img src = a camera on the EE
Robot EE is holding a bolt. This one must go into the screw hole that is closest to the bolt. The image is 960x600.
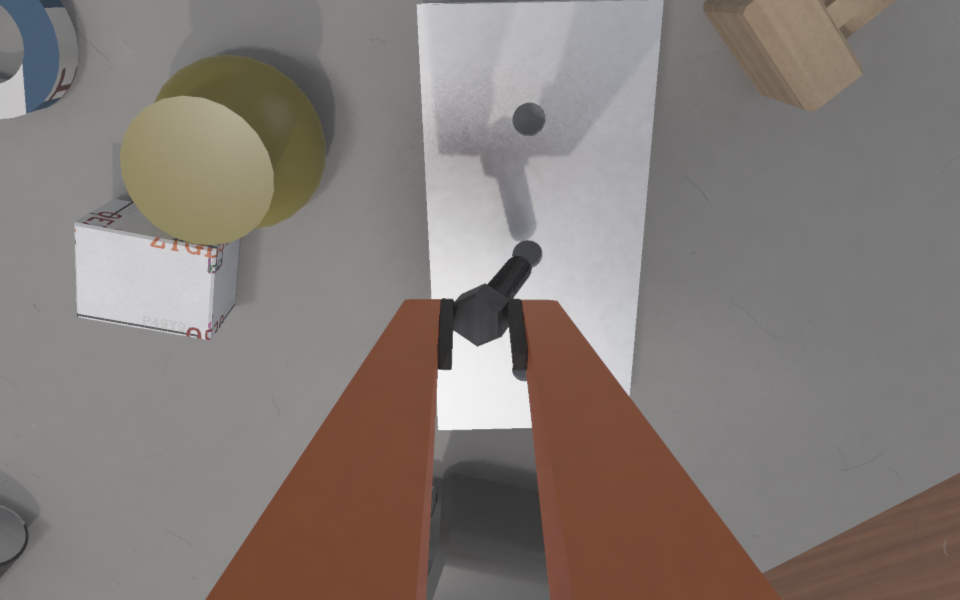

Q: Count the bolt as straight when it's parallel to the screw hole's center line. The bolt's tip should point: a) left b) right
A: a
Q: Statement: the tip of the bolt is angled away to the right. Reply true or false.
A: true
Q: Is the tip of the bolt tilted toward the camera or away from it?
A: away
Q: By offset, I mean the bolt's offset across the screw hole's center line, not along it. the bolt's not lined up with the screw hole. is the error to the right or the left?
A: to the left
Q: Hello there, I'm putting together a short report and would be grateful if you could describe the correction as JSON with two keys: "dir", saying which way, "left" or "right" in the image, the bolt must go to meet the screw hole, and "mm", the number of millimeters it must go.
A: {"dir": "right", "mm": 2}
